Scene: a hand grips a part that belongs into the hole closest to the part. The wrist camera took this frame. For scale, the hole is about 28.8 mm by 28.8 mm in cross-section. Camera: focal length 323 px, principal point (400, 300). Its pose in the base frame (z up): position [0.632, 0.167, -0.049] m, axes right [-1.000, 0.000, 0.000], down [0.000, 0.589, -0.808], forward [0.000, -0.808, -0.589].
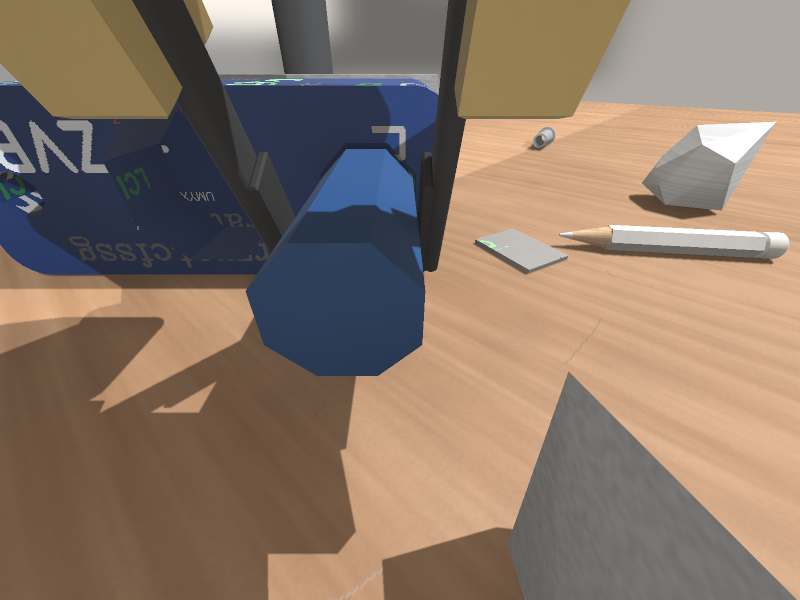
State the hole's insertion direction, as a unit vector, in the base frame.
[0.00, -1.00, 0.00]
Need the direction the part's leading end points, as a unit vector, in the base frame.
[0.00, -1.00, 0.00]
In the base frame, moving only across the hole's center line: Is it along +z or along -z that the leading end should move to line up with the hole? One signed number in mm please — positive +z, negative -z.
0.1
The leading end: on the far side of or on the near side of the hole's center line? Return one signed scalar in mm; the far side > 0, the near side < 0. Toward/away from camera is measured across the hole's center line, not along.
0.2
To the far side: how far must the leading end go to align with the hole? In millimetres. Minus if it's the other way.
-0.2
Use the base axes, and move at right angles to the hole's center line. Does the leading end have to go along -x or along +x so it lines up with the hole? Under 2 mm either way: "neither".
neither
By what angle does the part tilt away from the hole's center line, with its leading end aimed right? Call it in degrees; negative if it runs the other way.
0
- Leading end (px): (368, 195)
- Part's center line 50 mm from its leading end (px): (349, 277)
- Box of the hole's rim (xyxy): [324, 146, 412, 234]
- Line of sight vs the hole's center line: 19 degrees
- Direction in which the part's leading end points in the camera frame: [0.00, -0.59, 0.81]
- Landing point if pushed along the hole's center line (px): (369, 194)
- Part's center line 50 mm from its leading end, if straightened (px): (349, 276)
